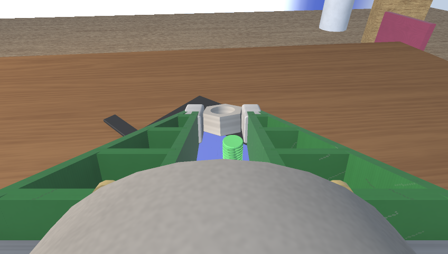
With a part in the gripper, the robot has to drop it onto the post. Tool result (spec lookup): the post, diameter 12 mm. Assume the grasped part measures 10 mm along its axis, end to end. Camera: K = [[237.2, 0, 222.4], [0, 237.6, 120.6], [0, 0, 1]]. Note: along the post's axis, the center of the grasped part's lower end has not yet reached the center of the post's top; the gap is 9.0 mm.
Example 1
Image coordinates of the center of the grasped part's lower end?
(223,127)
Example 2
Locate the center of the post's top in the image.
(232,140)
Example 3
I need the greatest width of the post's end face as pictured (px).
20
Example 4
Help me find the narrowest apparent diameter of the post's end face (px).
13
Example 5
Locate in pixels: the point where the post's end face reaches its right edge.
(243,140)
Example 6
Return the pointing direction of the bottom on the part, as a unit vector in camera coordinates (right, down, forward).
[0.03, 0.93, 0.36]
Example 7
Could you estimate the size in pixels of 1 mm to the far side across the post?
1.1
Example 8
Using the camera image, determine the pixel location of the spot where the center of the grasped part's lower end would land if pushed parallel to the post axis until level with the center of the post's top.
(223,140)
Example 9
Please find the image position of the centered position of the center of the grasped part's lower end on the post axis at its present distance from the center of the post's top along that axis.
(233,127)
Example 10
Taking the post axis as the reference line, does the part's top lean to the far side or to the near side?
far side
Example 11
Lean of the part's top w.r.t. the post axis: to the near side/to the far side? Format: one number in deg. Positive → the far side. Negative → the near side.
13
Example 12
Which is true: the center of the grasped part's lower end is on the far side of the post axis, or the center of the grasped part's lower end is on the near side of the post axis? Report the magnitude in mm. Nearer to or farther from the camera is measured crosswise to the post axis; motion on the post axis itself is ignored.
0.2 mm to the near side
